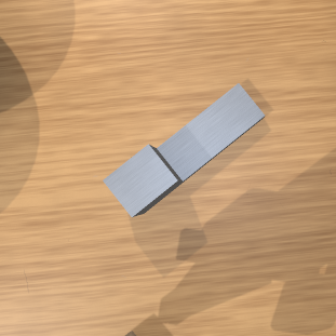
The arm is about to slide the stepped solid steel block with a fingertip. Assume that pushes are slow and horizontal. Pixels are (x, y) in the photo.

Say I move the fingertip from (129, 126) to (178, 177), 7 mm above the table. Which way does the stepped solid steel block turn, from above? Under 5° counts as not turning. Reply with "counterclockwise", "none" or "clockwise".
counterclockwise
